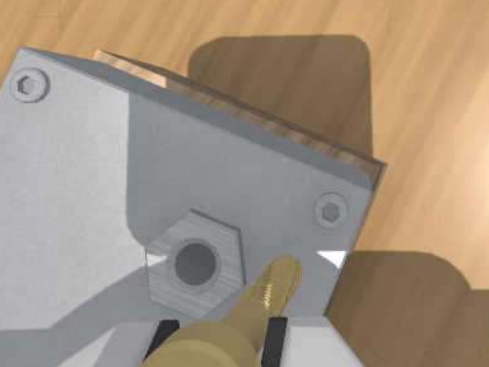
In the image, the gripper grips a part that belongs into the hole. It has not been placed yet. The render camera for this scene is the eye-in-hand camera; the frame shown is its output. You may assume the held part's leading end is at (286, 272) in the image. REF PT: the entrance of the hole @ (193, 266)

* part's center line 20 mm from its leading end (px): (251, 320)
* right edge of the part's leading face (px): (303, 272)
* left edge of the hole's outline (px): (172, 266)
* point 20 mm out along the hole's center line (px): (143, 313)
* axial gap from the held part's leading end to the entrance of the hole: 0.4 mm
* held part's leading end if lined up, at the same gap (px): (192, 267)
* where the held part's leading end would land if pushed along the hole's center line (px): (286, 271)
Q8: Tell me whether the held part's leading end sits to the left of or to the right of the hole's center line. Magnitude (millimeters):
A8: 15.5 mm right
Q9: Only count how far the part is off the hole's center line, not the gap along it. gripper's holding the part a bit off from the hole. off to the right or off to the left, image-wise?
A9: to the right
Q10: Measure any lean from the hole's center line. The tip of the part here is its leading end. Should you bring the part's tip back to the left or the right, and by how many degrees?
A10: The left, 5°
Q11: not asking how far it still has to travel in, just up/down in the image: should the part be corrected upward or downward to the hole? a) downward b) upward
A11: b
